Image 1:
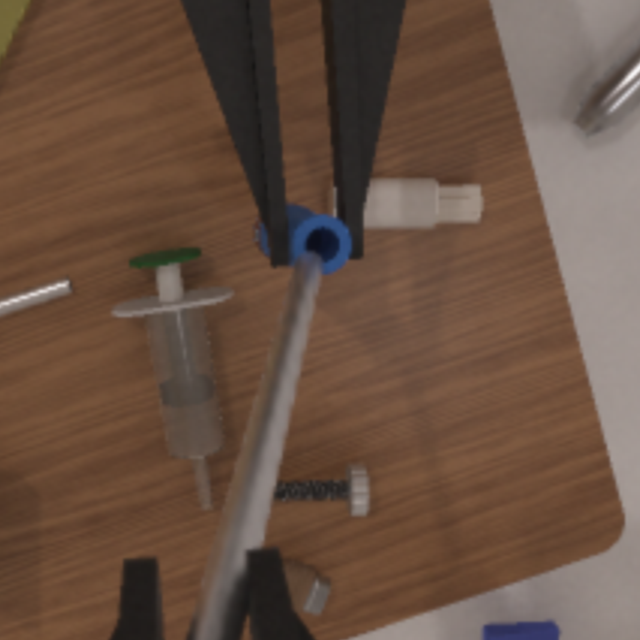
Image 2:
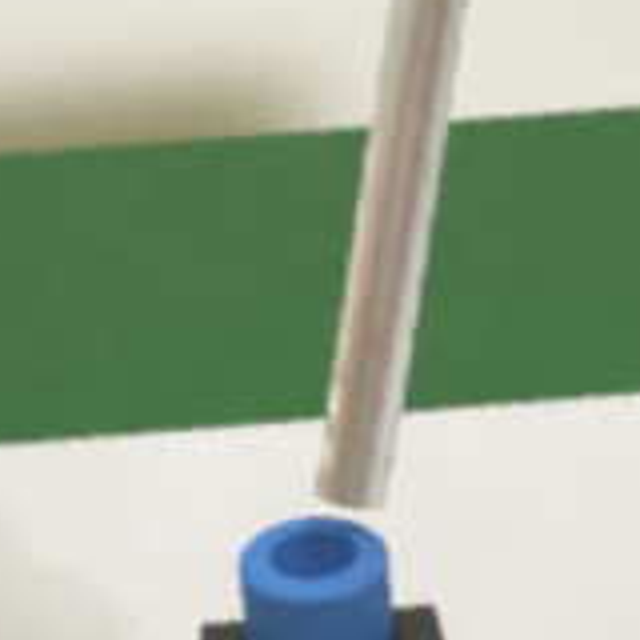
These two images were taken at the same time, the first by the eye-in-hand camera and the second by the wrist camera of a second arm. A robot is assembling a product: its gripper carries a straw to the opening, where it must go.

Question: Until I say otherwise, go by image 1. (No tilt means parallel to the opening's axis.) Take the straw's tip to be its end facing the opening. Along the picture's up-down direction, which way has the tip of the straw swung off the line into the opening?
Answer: Upward
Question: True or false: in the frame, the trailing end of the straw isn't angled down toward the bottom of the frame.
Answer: False
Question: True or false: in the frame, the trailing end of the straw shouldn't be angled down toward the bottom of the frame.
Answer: True
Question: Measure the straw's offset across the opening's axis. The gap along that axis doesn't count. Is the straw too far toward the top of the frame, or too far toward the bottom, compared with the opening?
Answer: Too far toward the bottom
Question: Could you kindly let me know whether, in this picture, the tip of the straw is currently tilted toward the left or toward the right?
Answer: The tip is tilted toward the right.
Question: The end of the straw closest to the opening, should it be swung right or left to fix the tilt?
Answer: It should be swung left.
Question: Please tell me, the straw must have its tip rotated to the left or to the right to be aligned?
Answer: To the left.
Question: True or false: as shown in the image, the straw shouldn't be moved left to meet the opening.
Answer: True
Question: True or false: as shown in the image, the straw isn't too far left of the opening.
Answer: False
